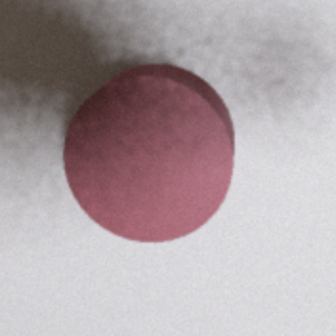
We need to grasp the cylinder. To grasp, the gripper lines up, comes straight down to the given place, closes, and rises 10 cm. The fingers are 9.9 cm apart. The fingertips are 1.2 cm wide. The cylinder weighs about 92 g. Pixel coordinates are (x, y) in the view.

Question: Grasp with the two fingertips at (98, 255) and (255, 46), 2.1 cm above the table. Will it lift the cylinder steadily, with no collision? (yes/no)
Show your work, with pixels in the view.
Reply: Way in: clear.
The fingers overlap it by 1.5 cm from their tips.
Width at the pads: 5.9 cm
Once gripped, the pads press on it about 5° from head-on.
Weight: about 92 g
Center of mass: (154, 151), 0.6 cm horizontally from the middle of where it's gripped
The pads can hold that.
Answer: yes
